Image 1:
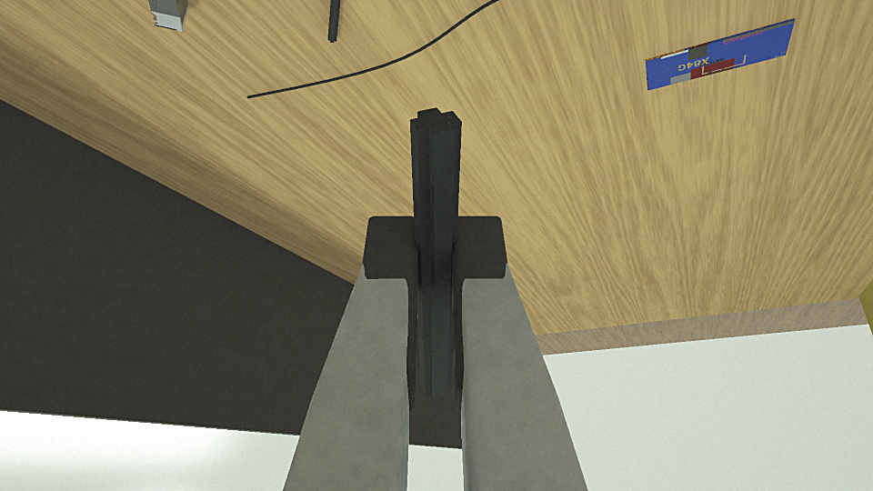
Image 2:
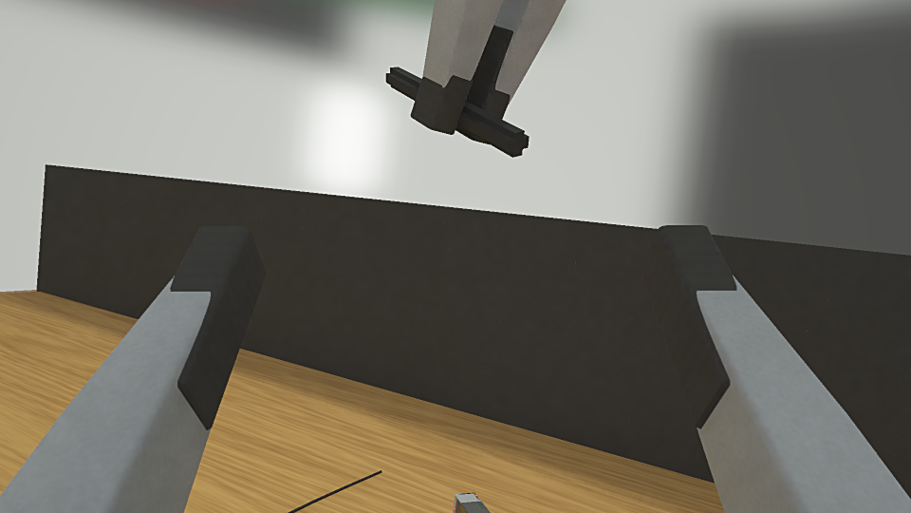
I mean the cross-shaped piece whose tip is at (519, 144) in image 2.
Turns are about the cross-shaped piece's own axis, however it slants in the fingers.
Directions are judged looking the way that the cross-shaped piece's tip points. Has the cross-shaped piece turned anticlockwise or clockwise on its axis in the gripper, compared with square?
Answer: Clockwise

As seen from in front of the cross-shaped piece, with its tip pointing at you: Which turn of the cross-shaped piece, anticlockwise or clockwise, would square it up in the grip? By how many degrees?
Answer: 22° clockwise

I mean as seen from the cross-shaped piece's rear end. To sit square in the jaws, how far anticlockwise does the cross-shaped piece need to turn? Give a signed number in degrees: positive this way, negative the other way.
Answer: 22

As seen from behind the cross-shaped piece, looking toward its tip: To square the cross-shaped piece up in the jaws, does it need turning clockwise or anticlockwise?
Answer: Anticlockwise
